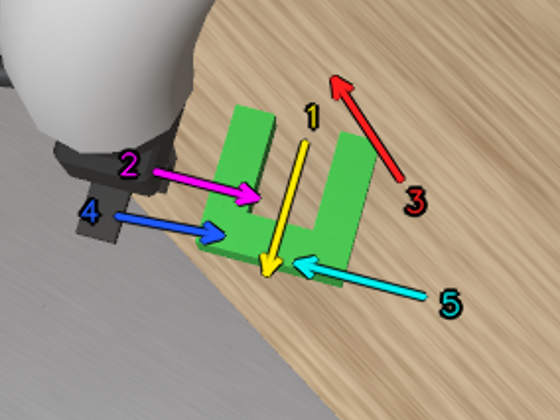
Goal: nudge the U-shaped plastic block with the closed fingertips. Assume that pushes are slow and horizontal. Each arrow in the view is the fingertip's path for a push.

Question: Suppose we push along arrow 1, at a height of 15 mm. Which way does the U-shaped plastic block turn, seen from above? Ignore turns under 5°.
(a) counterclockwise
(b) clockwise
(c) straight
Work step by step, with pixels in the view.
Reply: The push goes from (305, 143) to (266, 273).
In the view, it goes mostly down.
The center of mass is at (286, 205).
The push's line passes through the center of mass.
Pushing down, through the center of mass, slides it with almost no turn.
Answer: c
